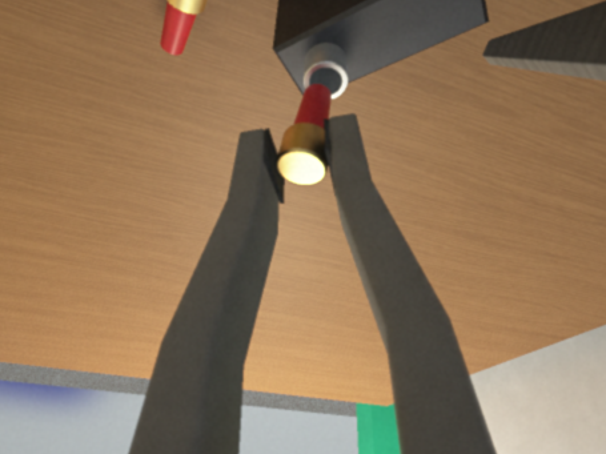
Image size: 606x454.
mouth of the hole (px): (325, 82)
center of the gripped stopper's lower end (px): (317, 95)
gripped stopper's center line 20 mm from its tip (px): (309, 130)
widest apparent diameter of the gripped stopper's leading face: 28 px
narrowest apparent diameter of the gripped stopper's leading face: 22 px
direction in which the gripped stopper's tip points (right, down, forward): [0.17, -0.84, 0.51]
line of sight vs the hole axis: 36 deg
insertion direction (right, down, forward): [0.03, -0.83, 0.55]
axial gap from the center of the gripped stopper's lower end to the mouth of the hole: 2.6 mm
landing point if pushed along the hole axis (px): (317, 91)

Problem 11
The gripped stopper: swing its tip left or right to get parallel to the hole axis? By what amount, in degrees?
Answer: 8 deg left

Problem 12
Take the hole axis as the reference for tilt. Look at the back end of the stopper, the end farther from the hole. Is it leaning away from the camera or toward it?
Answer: Away

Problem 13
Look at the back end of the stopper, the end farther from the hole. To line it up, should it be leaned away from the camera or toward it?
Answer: Toward it

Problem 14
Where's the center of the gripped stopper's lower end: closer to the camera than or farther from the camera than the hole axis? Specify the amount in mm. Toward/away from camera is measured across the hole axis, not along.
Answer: 4.2 mm farther
